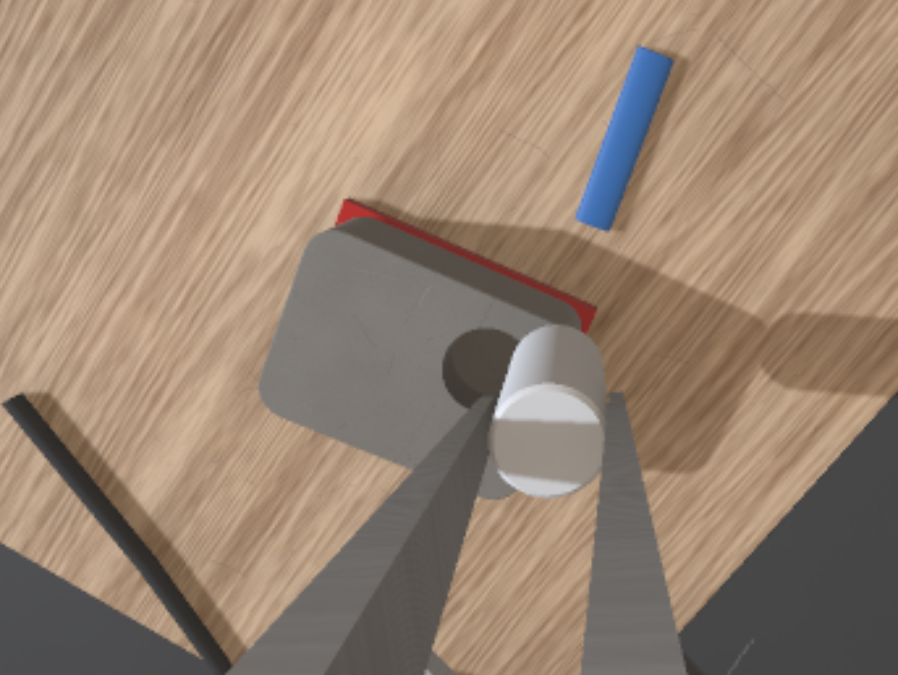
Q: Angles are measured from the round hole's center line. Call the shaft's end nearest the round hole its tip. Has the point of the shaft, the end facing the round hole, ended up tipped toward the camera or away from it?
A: Away from it

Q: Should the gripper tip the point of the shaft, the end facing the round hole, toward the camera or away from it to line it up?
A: Toward the camera

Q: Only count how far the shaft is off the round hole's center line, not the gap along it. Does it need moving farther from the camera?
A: Yes.

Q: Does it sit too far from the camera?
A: No.

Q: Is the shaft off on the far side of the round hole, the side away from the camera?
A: No

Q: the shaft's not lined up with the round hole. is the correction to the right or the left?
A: to the left

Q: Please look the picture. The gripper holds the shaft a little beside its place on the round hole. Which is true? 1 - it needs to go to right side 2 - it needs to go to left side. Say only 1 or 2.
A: 2
